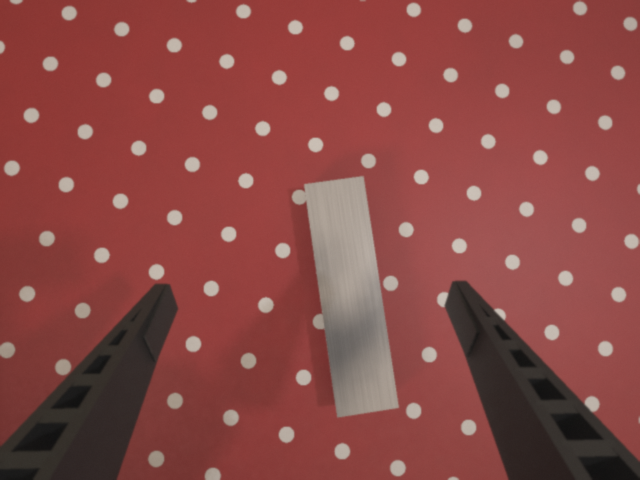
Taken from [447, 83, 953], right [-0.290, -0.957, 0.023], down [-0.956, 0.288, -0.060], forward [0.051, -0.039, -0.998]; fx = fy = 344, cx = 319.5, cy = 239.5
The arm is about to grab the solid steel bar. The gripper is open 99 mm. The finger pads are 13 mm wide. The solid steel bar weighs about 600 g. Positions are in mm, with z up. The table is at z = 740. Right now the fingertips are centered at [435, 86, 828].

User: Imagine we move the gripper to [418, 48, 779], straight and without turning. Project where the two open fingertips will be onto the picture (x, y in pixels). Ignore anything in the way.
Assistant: [296, 298] and [491, 296]

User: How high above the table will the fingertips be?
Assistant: 39 mm

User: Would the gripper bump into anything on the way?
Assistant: No.

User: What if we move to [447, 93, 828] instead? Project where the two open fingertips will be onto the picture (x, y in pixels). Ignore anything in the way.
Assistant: [148, 269] and [421, 266]

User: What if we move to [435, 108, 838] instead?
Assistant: [96, 320] and [398, 317]

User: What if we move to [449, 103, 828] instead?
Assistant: [119, 273] and [393, 271]

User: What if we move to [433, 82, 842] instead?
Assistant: [171, 303] and [480, 300]

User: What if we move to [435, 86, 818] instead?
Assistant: [184, 293] and [437, 291]

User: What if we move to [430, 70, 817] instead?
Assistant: [229, 294] and [479, 291]
